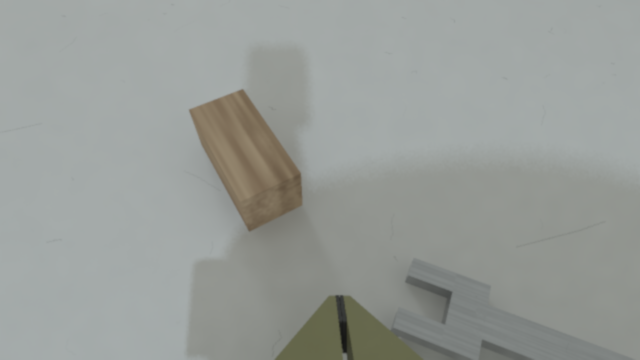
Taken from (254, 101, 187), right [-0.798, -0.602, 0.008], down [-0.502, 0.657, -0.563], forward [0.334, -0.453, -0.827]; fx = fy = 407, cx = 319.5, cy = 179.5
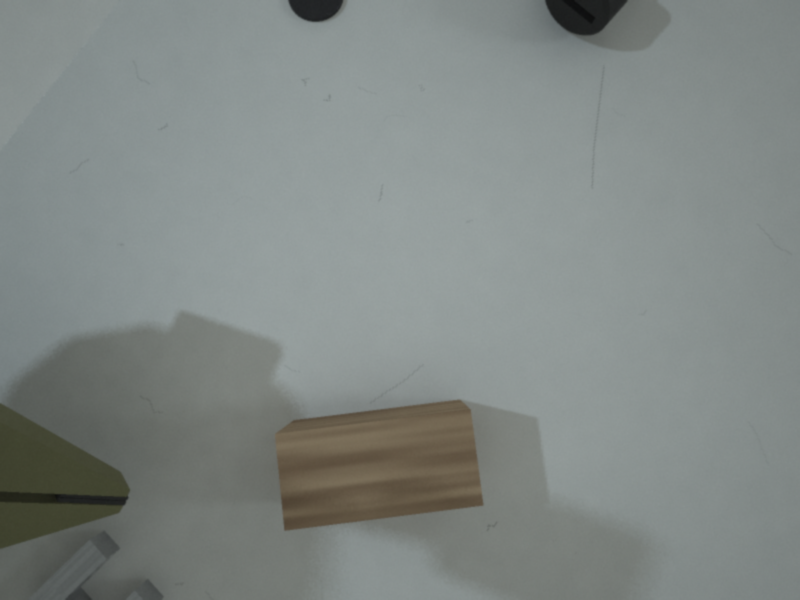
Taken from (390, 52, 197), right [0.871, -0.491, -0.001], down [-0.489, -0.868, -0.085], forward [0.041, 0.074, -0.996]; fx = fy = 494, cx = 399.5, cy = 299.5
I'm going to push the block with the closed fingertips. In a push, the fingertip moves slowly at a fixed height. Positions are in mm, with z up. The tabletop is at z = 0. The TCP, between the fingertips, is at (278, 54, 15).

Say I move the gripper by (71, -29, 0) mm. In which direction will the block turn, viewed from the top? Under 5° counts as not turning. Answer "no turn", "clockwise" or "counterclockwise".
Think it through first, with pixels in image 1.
The push goes from (339, 309) to (259, 179).
In image 1, it goes mostly up.
The center of mass is at (245, 157).
The push's line passes through the center of mass.
Pushing up, through the center of mass, slides it with almost no turn.
Answer: no turn
